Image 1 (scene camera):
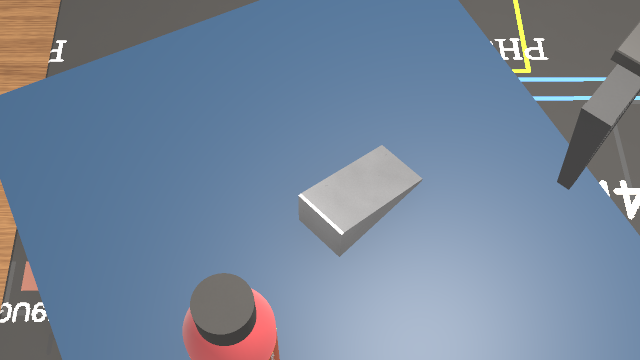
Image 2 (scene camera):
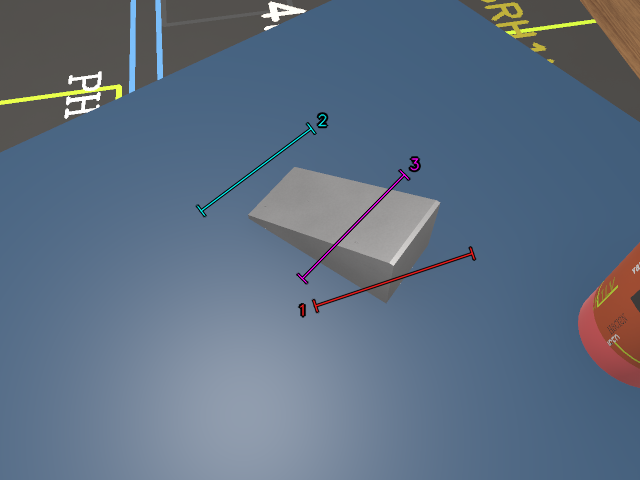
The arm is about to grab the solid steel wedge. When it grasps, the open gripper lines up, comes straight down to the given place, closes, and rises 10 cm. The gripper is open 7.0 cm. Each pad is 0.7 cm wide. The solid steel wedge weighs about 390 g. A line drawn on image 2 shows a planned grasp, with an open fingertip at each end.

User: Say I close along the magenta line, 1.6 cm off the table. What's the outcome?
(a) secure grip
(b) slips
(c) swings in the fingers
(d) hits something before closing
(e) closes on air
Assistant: a
